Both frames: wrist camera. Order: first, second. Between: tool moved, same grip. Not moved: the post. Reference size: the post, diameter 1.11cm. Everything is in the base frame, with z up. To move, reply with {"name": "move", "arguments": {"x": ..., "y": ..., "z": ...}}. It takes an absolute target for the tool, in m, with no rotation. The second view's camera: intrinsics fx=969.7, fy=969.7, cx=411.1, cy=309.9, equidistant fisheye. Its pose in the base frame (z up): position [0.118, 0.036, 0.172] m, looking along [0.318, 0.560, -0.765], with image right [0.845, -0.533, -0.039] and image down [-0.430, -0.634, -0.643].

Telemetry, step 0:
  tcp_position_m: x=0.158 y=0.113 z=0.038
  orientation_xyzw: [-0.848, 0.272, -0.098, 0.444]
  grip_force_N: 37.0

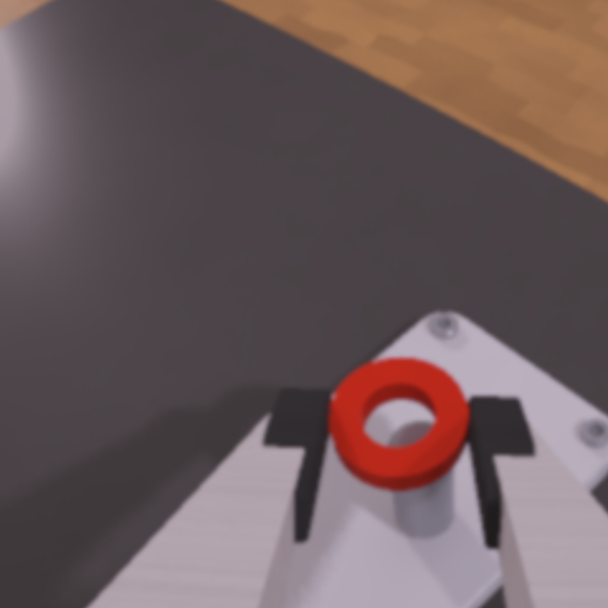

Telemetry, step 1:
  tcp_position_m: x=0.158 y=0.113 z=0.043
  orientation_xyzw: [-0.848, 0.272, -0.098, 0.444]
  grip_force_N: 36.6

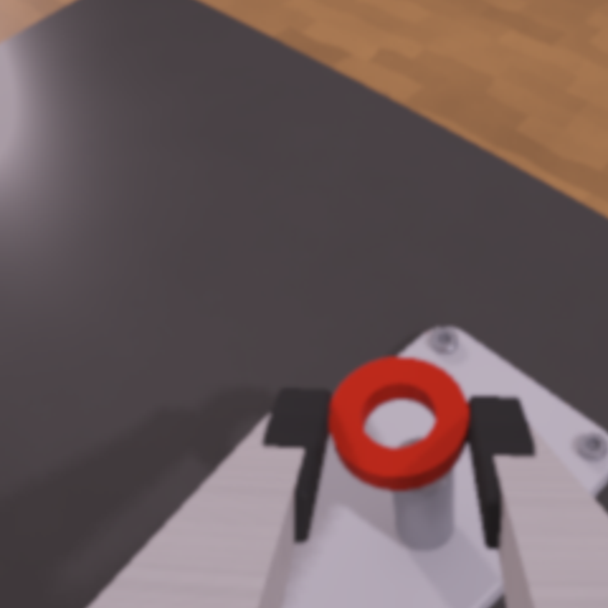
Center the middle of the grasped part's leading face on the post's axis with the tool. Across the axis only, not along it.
{"name": "move", "arguments": {"x": 0.161, "y": 0.112, "z": 0.043}}
